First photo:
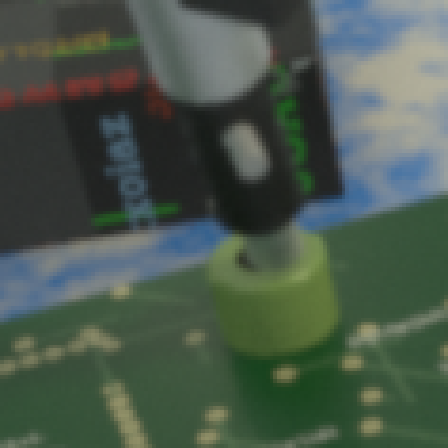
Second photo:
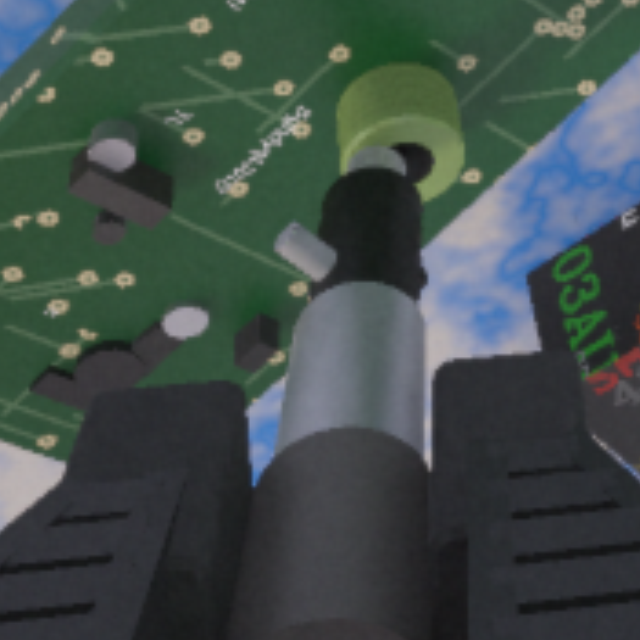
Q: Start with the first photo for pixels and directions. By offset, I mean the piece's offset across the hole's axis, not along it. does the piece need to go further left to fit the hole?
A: yes

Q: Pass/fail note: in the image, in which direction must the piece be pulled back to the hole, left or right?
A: Left

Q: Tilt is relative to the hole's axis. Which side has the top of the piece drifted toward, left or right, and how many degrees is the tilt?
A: Left, 4°

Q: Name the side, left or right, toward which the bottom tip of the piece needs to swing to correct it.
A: left

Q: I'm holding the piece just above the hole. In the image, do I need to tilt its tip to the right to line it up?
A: No

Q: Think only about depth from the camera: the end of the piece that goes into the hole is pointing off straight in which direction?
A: Away from the camera

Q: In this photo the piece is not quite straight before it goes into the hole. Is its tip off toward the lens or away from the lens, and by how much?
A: Away from the lens, 15°

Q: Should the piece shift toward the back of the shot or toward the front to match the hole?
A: Toward the back
